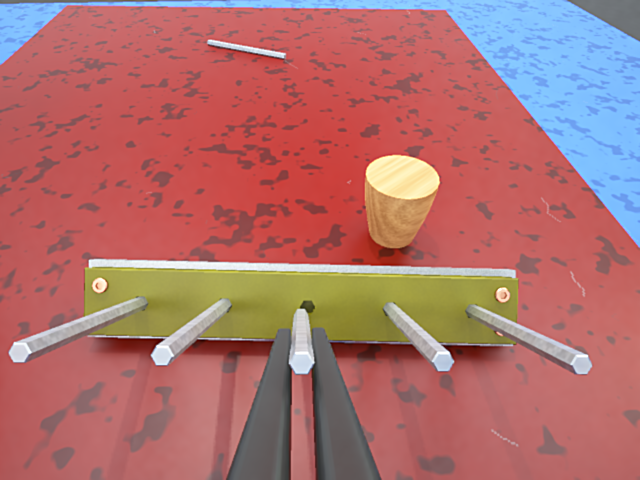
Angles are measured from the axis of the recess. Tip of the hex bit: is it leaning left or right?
Left.

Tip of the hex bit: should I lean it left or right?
Right.

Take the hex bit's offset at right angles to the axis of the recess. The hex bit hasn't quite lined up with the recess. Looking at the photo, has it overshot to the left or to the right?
It has overshot to the left.

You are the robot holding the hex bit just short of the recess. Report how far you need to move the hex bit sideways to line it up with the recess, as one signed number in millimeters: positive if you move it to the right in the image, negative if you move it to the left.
+2.0 mm

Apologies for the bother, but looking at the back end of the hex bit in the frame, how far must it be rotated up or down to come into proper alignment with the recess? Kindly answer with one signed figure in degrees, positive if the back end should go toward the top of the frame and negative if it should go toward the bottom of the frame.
-3°

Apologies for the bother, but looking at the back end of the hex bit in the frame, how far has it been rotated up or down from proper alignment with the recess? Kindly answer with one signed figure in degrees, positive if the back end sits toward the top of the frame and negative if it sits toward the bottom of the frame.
+3°

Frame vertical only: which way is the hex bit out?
Toward the bottom

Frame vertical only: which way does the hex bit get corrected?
Toward the top
